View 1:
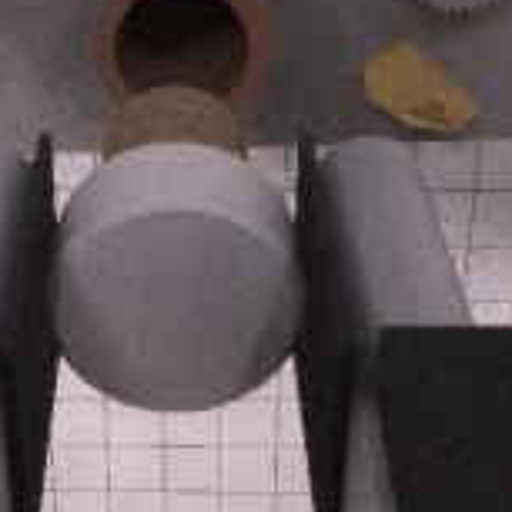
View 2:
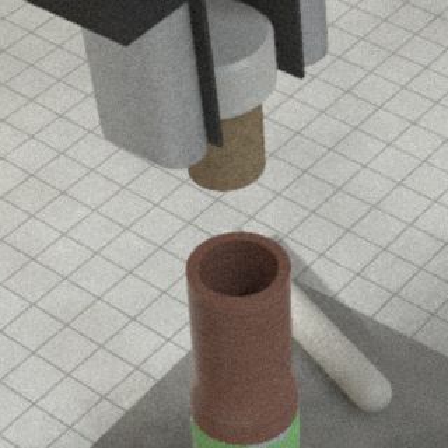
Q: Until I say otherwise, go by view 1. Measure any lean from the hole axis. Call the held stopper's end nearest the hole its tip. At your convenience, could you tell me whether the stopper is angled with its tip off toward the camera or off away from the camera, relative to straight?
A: Toward
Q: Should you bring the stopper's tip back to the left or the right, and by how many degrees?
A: The right, 2°
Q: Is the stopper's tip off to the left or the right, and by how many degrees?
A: The left, 2°
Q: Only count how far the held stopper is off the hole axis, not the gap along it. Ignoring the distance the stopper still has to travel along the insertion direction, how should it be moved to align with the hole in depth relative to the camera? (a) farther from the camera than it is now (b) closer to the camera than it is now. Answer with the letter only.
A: b
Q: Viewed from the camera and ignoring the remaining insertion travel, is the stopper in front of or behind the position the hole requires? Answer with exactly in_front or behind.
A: behind
